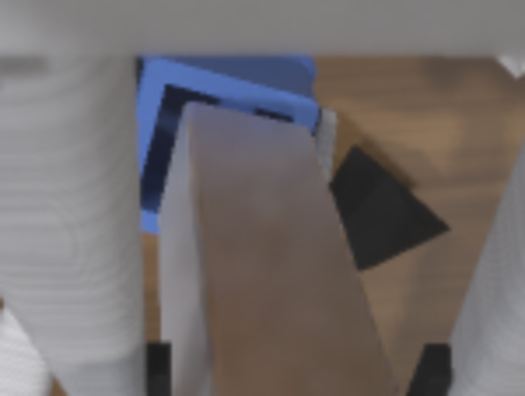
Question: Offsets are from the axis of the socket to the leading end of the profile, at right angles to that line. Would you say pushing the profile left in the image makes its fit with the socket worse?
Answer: No
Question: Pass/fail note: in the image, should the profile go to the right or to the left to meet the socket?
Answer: To the left
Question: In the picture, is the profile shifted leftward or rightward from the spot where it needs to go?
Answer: It's shifted rightward.
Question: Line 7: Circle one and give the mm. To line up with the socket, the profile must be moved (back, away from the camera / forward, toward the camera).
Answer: Forward, toward the camera, 1.0 mm
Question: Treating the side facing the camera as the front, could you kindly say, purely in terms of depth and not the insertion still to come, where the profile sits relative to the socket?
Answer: Behind it
